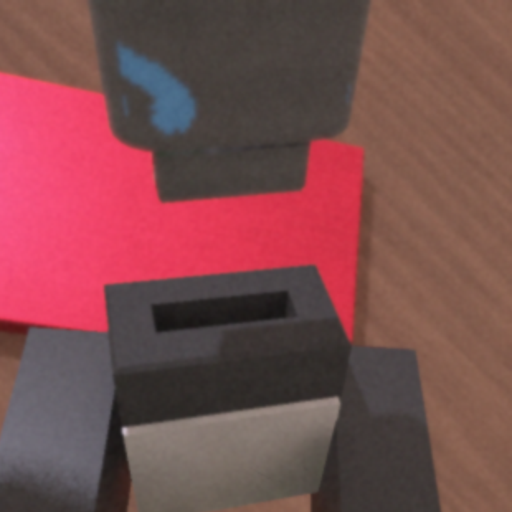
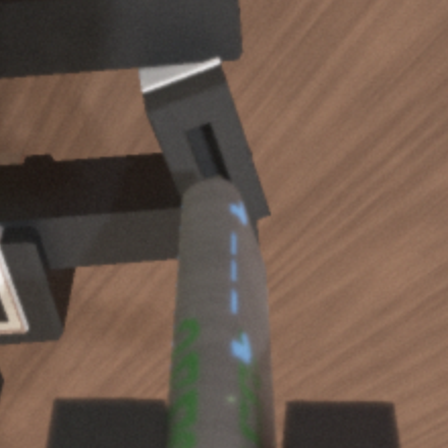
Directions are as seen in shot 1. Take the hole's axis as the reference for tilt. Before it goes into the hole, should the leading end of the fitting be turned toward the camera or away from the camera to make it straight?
toward
